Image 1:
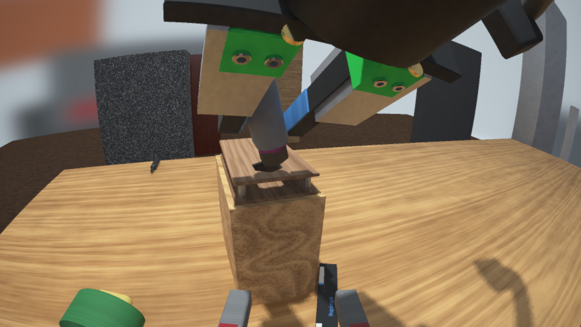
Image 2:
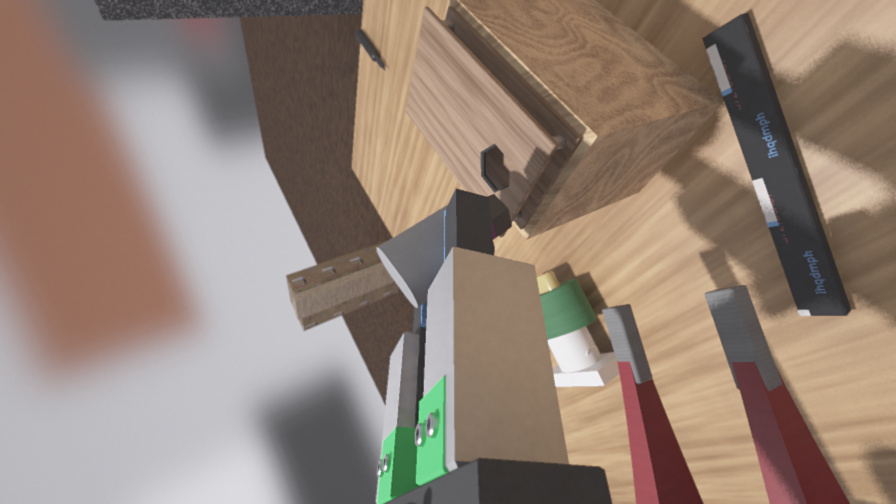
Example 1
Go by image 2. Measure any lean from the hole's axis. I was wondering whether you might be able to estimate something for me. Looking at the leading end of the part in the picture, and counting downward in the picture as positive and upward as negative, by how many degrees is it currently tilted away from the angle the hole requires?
-13°
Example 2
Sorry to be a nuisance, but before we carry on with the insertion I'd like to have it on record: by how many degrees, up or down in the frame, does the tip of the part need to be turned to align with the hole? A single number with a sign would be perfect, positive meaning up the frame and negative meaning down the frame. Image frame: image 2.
-13°
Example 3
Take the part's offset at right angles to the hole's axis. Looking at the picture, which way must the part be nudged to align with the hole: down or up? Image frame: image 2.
Up
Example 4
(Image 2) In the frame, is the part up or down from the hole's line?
It's down from the line in the frame.
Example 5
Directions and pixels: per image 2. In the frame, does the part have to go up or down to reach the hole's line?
It has to go up in the frame.
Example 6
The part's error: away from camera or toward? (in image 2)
Toward the camera.
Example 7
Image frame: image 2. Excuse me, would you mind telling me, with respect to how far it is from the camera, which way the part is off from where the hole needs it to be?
Too near the camera
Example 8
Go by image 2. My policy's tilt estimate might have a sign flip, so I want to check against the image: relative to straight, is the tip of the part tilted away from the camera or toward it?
The tip is tilted toward the camera.
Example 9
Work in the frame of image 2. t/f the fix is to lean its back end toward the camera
true
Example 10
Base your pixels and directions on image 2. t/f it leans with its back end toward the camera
false
